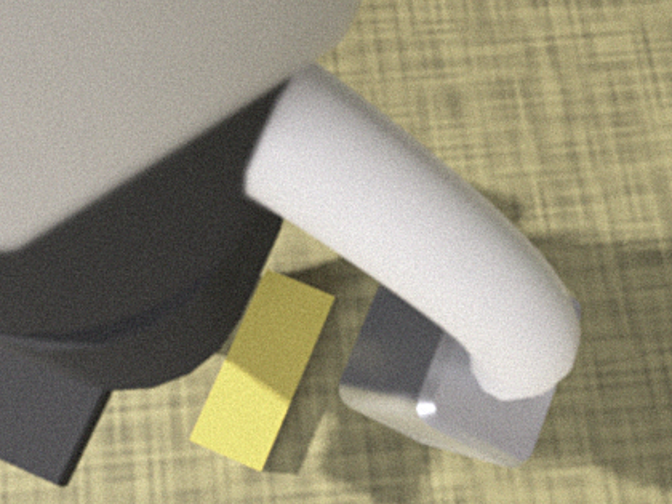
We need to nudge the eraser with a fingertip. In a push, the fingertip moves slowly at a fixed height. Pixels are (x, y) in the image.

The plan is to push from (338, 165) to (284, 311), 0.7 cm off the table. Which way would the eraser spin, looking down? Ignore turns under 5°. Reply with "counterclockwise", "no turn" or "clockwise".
no turn
